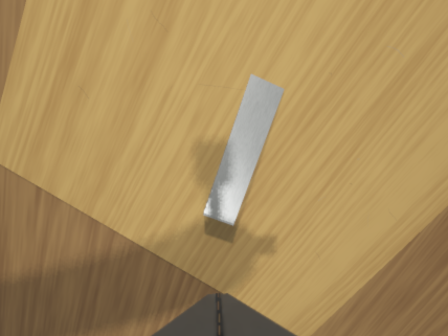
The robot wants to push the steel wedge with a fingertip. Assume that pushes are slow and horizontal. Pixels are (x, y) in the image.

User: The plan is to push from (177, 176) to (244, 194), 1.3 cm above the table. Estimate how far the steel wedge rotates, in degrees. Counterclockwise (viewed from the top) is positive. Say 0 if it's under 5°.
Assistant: 33
